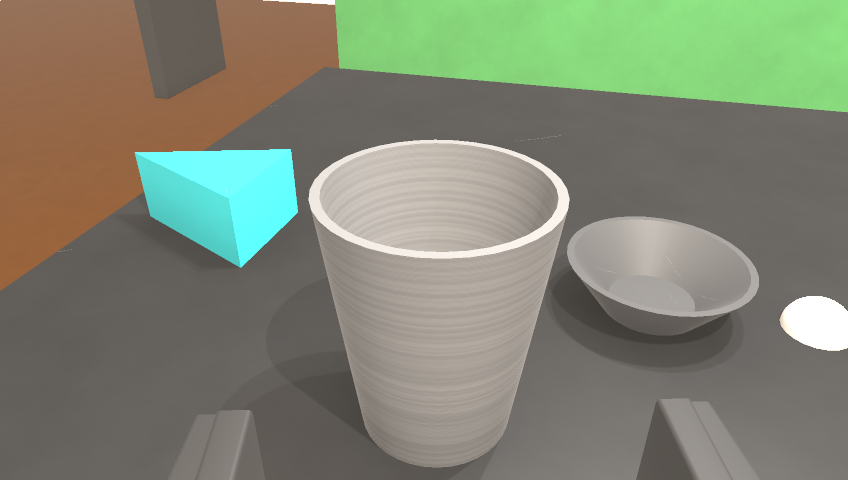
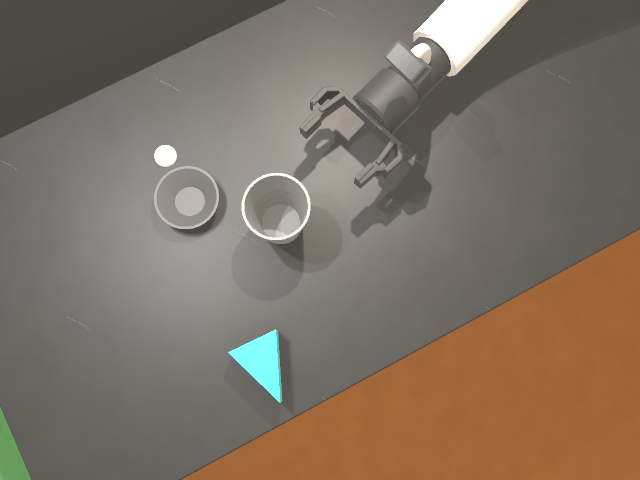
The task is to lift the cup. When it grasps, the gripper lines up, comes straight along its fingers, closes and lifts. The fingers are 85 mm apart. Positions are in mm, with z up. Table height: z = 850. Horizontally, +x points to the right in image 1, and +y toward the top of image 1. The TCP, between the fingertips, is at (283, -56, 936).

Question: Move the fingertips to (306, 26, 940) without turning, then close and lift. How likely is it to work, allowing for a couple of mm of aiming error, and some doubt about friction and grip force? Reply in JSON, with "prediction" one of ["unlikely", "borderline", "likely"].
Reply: {"prediction": "unlikely"}

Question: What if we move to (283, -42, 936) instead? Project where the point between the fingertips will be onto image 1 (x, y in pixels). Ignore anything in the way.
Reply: (452, 400)
